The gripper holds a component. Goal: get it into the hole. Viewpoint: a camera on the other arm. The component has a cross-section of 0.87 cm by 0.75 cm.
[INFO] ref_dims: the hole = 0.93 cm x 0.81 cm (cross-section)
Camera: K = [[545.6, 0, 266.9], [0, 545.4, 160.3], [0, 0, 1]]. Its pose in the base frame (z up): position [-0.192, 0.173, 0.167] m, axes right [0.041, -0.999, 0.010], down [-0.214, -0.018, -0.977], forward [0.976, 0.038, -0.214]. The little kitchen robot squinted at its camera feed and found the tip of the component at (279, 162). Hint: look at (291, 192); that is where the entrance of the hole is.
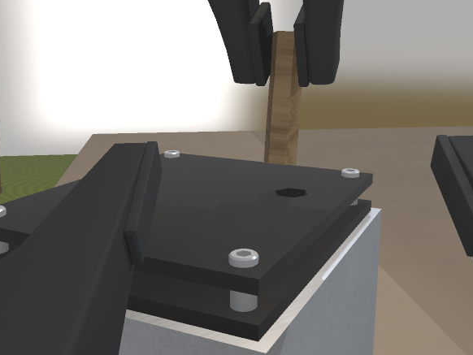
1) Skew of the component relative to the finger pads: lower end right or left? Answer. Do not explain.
Left

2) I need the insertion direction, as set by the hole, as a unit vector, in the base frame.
[0.00, 0.00, -1.00]

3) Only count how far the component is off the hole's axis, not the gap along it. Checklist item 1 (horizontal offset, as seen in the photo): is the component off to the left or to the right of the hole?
Left

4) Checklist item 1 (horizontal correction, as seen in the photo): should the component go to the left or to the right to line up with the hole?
Right

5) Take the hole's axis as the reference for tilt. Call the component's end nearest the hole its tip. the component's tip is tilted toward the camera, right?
yes

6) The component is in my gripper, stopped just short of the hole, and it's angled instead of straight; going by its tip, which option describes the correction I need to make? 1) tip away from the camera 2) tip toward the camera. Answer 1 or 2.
1

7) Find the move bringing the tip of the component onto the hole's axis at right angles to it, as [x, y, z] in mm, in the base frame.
[-1.1, -3.2, 0.0]

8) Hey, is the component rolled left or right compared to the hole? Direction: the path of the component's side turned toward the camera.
Right

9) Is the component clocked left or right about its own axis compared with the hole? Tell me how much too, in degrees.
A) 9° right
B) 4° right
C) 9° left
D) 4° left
A

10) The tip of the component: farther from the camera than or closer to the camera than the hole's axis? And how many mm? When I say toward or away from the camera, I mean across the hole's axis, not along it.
Farther, 1 mm

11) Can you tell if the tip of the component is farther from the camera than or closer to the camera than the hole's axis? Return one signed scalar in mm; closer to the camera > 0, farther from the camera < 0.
-1

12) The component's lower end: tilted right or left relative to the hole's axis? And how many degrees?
Left, 3°
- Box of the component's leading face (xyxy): [264, 161, 295, 164]
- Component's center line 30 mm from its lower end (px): (288, 46)
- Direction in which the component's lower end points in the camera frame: [-0.07, 0.99, 0.10]
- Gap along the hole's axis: 8 mm
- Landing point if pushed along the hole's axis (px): (279, 191)
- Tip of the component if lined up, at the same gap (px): (292, 164)
